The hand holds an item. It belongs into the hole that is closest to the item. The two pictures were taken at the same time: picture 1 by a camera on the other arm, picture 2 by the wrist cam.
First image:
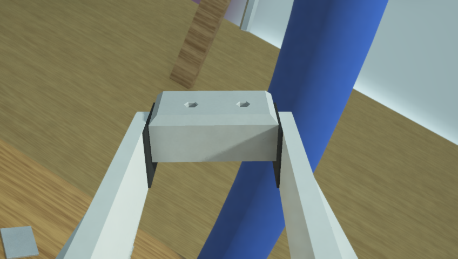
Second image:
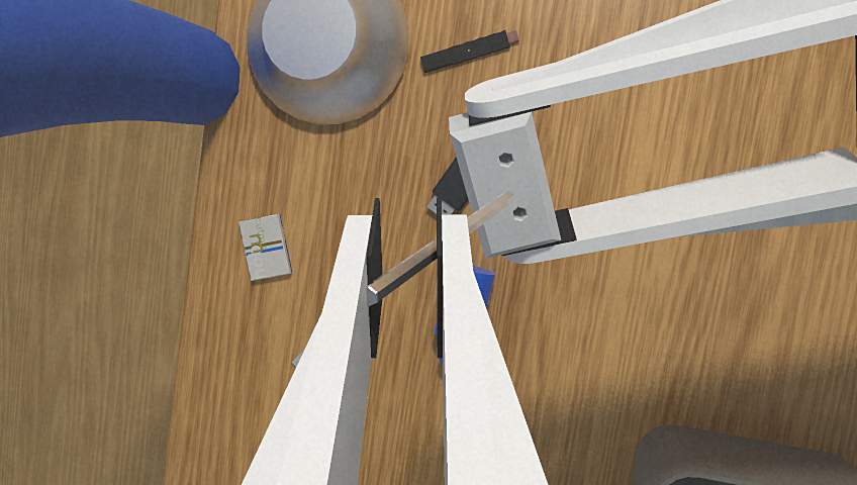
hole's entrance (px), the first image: [243, 104]
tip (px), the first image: [244, 31]
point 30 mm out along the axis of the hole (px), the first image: [244, 12]
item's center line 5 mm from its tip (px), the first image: [248, 14]
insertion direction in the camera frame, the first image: [0.00, 0.87, 0.49]
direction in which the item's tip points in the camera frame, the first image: [-0.27, 0.95, 0.17]
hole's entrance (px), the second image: [506, 159]
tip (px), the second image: [508, 197]
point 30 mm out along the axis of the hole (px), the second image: [516, 206]
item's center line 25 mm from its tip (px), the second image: [474, 221]
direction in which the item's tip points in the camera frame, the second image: [0.38, -0.26, 0.89]
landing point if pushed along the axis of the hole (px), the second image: [501, 161]
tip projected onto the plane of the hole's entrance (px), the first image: [242, 102]
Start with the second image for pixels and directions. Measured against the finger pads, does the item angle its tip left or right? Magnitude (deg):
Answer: 22° right
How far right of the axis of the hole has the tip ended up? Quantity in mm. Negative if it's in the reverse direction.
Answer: -1
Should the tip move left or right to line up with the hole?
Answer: right
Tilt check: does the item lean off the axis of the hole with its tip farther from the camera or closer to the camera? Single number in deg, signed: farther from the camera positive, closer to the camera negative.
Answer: +16
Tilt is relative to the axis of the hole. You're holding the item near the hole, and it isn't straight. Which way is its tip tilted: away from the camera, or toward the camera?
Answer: away
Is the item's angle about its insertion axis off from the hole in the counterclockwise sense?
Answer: No.
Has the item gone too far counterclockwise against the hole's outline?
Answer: No
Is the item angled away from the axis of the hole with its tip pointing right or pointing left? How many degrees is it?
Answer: 19° right
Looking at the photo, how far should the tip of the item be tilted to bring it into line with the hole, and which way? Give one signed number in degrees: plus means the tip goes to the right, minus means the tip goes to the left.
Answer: -19°
